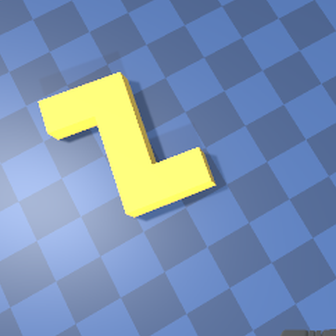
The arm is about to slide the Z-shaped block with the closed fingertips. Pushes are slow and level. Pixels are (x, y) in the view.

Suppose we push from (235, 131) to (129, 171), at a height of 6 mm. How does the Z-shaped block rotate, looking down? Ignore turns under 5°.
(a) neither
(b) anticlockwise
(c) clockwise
c
